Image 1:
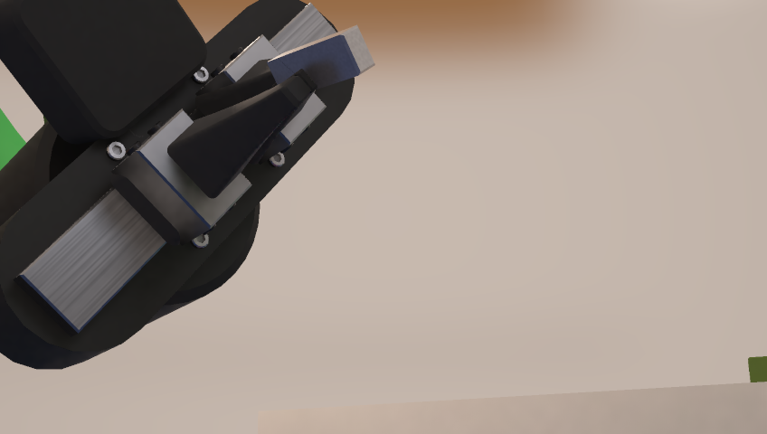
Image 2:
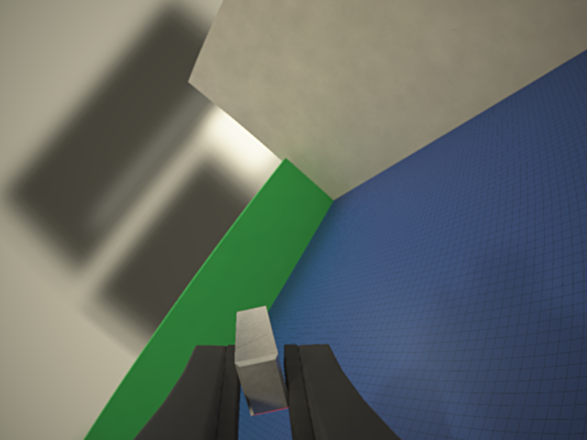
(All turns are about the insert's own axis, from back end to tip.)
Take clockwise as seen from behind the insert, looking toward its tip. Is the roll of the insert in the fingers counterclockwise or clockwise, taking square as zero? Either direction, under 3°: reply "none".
Counterclockwise
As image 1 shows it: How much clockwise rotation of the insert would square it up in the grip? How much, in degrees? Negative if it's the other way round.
-11.8
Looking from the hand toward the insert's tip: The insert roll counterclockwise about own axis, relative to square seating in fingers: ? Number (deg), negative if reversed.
+11.8
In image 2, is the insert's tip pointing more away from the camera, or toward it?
Away
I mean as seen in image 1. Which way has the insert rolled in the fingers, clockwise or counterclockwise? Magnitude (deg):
Clockwise, 11.8°
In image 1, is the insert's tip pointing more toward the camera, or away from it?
Toward
